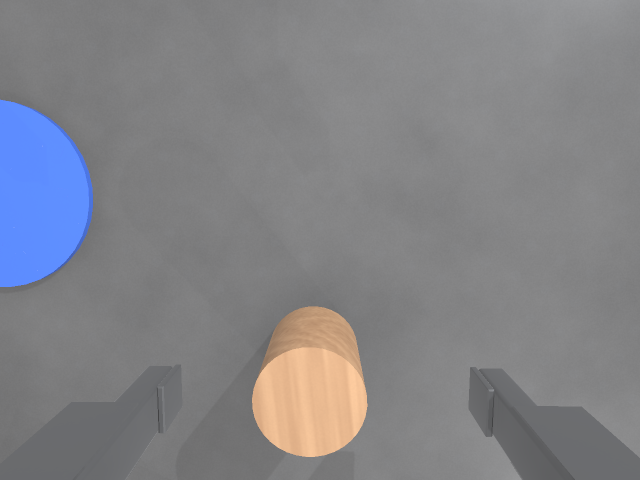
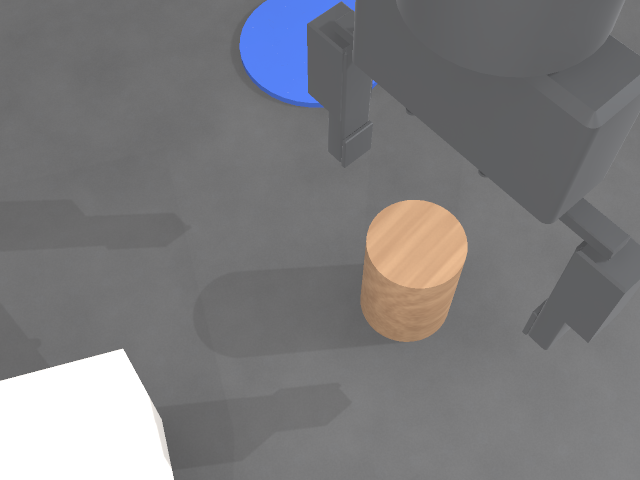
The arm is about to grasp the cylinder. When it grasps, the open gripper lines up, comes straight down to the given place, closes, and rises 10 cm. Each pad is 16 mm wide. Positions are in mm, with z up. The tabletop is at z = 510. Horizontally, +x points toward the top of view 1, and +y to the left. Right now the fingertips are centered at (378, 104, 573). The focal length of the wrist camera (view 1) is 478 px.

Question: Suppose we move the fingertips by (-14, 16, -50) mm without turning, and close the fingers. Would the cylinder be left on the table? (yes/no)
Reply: no

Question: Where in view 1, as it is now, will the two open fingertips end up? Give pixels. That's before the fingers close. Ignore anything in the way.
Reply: (182, 368) and (402, 370)

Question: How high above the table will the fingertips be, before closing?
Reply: 12 mm

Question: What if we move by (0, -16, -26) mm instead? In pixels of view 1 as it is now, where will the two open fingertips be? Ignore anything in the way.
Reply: (237, 359) and (487, 361)

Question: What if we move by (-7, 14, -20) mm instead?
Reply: (163, 380) and (418, 382)

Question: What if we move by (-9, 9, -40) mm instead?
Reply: (189, 366) and (420, 368)

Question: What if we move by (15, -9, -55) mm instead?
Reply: (234, 305) and (454, 307)

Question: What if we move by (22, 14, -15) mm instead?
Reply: (156, 314) and (423, 316)

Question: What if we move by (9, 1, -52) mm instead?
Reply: (211, 319) and (433, 321)

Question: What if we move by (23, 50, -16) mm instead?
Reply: (66, 310) and (331, 311)

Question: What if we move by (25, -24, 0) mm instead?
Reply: (246, 318) and (539, 320)
